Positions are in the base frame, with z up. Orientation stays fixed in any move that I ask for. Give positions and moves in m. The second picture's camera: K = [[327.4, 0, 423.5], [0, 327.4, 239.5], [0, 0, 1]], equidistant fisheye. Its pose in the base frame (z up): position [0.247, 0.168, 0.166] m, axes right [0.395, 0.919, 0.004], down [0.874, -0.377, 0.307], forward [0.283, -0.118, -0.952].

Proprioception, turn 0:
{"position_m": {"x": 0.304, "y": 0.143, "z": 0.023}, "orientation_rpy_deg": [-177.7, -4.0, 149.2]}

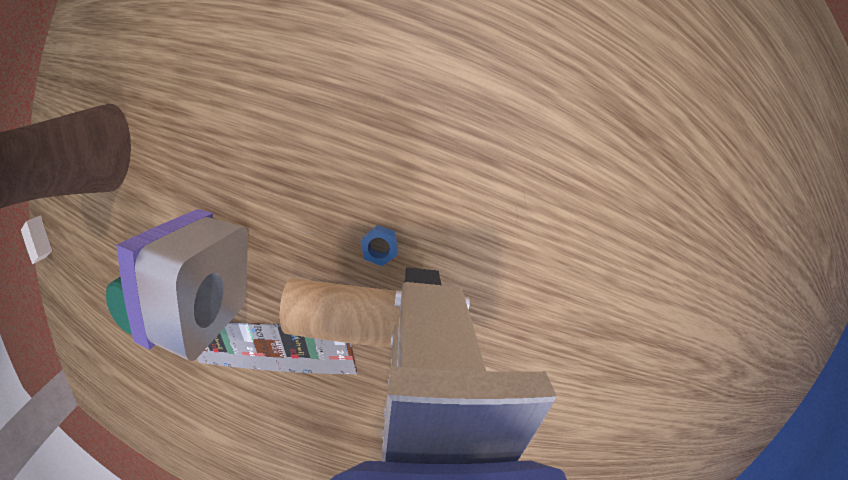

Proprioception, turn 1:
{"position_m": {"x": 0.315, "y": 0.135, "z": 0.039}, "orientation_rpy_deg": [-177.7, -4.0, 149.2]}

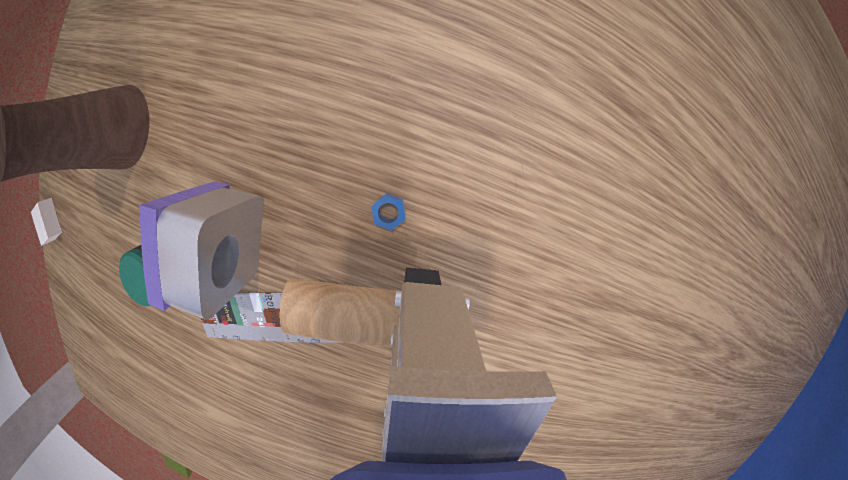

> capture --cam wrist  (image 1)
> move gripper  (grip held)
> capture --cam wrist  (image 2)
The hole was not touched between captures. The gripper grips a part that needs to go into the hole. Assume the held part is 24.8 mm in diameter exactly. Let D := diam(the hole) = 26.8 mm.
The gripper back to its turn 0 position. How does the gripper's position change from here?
{"x": -0.011, "y": 0.008, "z": -0.016}

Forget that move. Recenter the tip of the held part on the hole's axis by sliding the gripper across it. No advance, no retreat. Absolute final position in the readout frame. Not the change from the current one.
{"x": 0.310, "y": 0.139, "z": 0.029}

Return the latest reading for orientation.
[-177.7, -4.0, 149.2]

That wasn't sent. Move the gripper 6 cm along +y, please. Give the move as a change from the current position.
{"x": 0.000, "y": 0.060, "z": 0.000}
